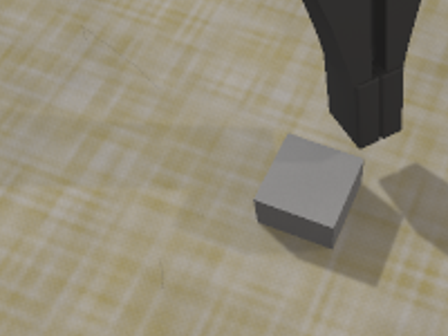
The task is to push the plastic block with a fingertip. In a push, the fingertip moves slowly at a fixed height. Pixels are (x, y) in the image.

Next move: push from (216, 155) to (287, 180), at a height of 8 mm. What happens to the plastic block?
It slides along with almost no turn.
